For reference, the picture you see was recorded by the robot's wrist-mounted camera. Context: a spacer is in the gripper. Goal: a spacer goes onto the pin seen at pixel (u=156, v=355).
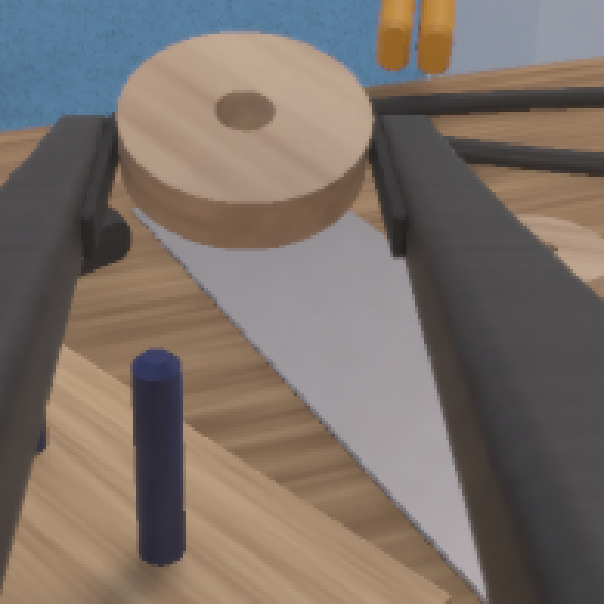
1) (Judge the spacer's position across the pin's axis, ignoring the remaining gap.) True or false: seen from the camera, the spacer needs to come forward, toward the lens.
False
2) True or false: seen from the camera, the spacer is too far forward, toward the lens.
True
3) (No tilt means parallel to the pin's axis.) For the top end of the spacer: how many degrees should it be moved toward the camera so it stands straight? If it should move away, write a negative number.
-20°
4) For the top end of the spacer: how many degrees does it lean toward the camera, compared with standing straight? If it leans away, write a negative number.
+20°
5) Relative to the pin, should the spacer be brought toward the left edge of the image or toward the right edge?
It should be brought toward the left edge.
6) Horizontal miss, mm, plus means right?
12.2 mm
